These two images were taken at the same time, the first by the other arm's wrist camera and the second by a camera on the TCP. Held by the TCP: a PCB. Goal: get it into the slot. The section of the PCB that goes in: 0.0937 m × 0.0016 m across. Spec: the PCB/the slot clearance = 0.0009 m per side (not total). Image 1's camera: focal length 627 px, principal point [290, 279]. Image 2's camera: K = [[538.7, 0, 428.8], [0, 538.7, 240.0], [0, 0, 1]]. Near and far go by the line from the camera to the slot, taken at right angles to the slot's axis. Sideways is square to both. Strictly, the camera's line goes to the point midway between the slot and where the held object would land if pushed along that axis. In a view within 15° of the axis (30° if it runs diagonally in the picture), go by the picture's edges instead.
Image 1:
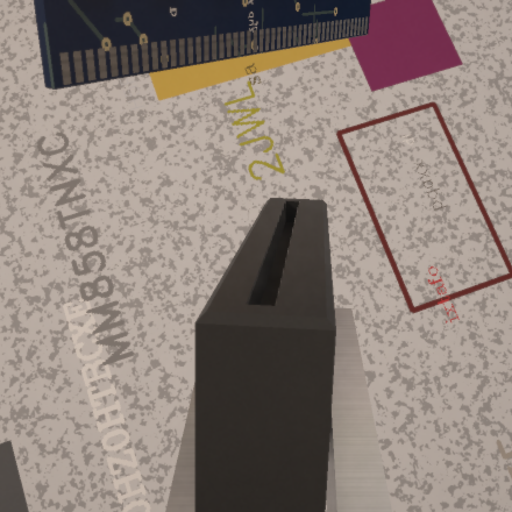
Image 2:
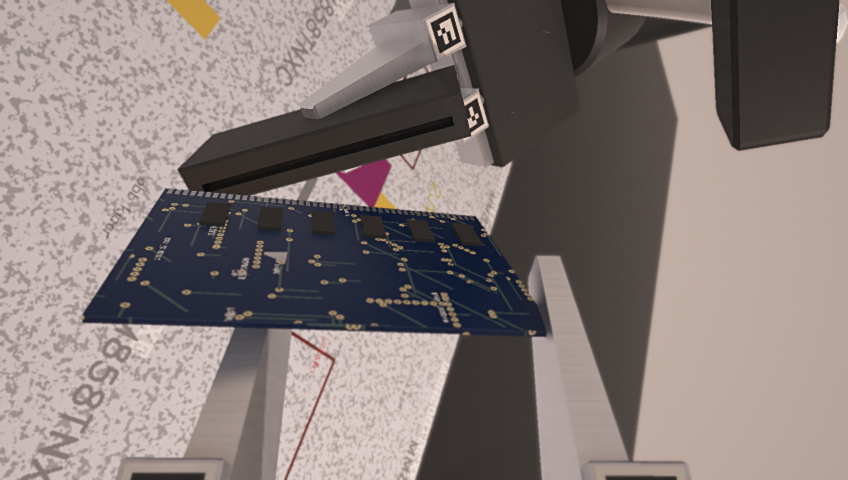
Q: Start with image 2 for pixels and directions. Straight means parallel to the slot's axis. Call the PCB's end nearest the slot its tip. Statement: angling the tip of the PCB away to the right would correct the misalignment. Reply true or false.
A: true
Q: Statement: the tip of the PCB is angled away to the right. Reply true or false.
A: false
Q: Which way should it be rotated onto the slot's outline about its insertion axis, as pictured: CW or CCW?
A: CCW
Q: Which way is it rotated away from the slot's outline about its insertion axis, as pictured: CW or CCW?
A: CW
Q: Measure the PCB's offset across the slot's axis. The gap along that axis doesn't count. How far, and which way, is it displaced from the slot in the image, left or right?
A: 8 mm right
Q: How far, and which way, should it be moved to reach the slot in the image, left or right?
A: 8 mm left
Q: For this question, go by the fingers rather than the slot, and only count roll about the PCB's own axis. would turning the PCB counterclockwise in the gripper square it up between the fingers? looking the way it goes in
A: yes
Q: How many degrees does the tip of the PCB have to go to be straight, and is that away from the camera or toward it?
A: 7.9°, toward the camera
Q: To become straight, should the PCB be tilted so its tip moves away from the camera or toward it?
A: It should be tilted so its tip moves toward the camera.
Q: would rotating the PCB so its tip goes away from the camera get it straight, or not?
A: no
